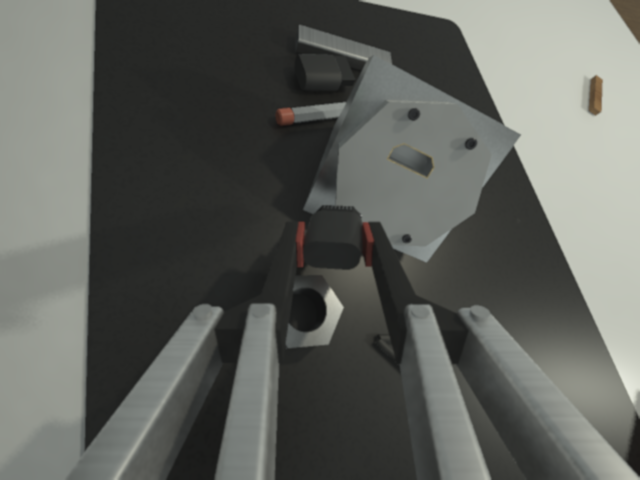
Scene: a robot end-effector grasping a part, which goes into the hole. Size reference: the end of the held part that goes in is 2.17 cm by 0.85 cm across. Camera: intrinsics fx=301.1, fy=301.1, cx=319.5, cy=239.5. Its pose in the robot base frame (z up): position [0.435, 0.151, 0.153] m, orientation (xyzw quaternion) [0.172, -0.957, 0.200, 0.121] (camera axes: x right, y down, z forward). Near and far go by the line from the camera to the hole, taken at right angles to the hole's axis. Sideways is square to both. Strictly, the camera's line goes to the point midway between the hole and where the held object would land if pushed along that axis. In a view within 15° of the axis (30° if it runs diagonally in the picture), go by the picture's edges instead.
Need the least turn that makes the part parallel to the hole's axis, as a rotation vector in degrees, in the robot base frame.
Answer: [6, -1, 2]

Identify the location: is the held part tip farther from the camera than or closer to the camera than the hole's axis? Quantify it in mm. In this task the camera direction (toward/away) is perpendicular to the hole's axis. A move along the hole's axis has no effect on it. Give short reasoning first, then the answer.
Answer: Tip at [337, 212], hole at [412, 159]
Gap along the axis ≈ 9.0 mm
Pushed straight in, it lands at [337, 206]
Its miss has a component of 14.7 px farther from the camera
Scale that way ≈ 1.87 px/mm
Offset = 14.7 / 1.87 = 7.9 mm
=> Farther, 7.9 mm

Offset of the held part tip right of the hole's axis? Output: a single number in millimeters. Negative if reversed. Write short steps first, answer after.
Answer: Tip at [337, 212], hole at [412, 159]
Gap along the axis ≈ 9.0 mm
Pushed straight in, it lands at [337, 206]
Its miss has a component of 86.7 px left
Scale that way ≈ 2.02 px/mm
Offset = 86.7 / 2.02 = 42.9 mm
=> -42.9

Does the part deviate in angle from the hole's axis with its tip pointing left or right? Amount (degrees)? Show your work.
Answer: Tip at [337, 212]
30 mm back along its center line: [332, 245]
If it were straight, that would be at [338, 241]
The difference has a component of 7.2 px left
At about 2.35 px/mm, that's 7.2 / 2.35 = 3.1 mm
Its rear end leans asin(3.1 / 30) = 6° that way, so its tip points right
=> Right, 6°

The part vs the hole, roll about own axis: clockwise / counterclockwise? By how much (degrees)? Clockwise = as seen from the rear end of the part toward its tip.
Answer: Counterclockwise, 24°

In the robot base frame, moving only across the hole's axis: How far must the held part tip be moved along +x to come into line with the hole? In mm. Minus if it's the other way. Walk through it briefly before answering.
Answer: Move right ≈ 42.9 mm, along [-0.66, -0.46, 0.59]
Move farther from the camera ≈ -7.9 mm, along [-0.75, 0.40, -0.53]
x: 42.9 × -0.66 + -7.9 × -0.75 = -22.4 mm
=> -22.4

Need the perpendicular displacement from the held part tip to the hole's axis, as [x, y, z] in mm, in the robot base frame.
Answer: [-22.6, -22.7, 29.6]

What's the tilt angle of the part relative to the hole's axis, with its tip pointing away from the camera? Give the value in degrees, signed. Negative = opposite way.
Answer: -2

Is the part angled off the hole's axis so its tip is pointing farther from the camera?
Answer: No

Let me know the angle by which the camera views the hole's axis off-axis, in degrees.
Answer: 19°

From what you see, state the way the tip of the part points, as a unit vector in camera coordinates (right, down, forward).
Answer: [0.12, -0.53, 0.84]

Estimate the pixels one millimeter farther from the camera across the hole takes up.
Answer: 2.0
